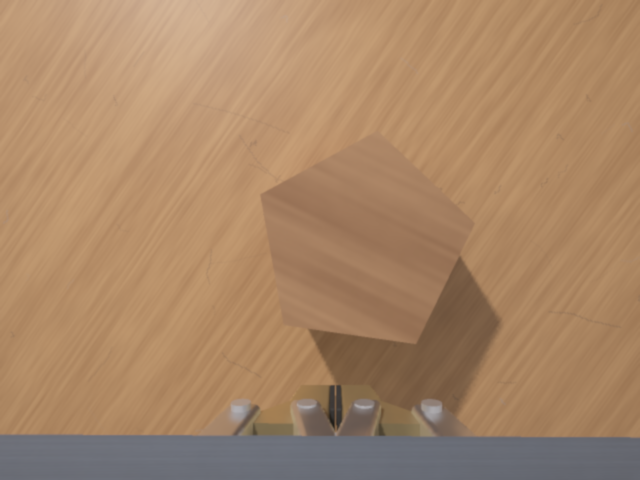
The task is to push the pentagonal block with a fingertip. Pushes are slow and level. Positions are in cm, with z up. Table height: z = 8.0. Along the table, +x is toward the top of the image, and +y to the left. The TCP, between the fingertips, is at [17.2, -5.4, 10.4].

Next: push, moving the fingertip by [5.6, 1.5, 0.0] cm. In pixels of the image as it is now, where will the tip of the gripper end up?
[280, 222]

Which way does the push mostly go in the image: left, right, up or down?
up

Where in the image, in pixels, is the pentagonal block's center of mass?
[358, 242]

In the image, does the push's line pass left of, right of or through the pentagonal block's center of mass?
Left of it

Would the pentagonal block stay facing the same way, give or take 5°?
No.

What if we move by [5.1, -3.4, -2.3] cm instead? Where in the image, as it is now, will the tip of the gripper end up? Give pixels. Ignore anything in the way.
[442, 241]

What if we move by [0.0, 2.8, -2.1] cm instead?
[249, 396]

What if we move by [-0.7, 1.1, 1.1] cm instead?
[294, 471]
